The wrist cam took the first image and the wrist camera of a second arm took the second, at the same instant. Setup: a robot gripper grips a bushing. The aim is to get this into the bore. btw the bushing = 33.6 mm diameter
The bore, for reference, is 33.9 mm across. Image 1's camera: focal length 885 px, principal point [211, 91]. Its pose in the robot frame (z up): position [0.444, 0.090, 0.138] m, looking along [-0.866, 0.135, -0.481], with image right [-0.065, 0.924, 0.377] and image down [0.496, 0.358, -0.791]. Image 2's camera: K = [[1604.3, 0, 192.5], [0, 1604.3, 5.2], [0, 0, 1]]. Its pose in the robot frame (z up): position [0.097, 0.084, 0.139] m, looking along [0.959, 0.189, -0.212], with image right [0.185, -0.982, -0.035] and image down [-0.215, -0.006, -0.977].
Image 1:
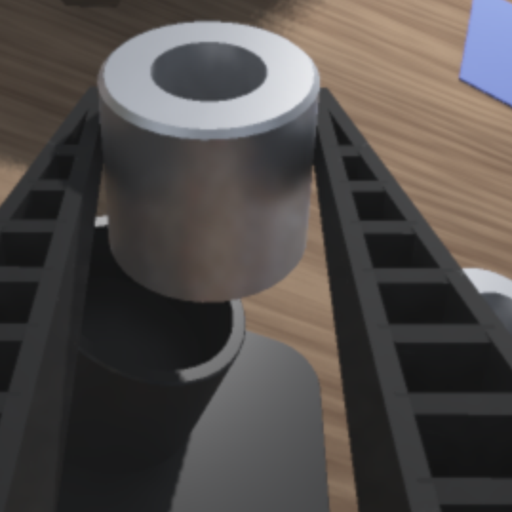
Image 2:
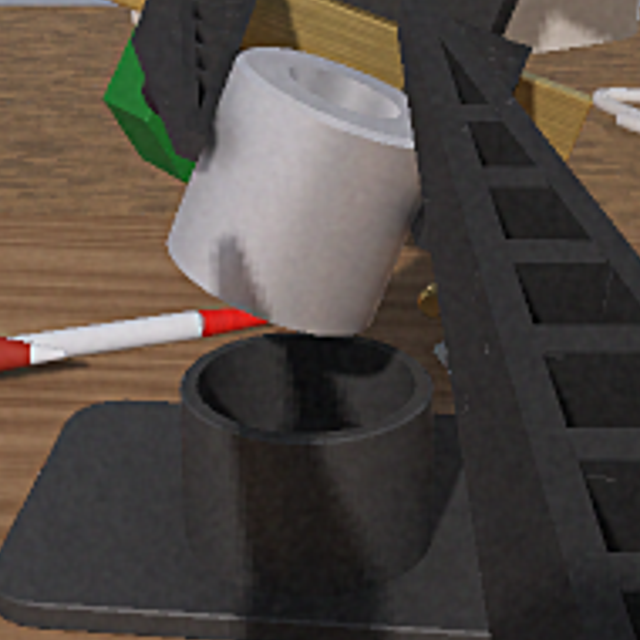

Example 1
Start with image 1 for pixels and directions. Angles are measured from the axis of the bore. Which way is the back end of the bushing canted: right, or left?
It's canted left.

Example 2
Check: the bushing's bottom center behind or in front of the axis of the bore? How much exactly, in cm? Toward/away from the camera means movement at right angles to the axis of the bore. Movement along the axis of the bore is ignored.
behind, 0.2 cm

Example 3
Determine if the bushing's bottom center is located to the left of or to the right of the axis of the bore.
right

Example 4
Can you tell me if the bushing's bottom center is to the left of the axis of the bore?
no

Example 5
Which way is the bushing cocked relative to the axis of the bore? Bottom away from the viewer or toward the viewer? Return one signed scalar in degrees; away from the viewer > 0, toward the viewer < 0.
7

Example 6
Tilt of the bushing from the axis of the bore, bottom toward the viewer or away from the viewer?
away
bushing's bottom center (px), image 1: [208, 229]
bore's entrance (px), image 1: [145, 291]
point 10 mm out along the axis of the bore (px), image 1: [165, 252]
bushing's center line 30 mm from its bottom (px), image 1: [208, 78]
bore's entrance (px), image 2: [305, 381]
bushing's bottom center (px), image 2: [270, 276]
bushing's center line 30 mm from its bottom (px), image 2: [340, 100]
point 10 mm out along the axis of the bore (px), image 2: [303, 321]
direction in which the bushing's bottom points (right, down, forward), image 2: [-0.34, 0.91, 0.23]
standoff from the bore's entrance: 1.7 cm
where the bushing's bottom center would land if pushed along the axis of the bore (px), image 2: [273, 381]
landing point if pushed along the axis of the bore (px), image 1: [172, 299]
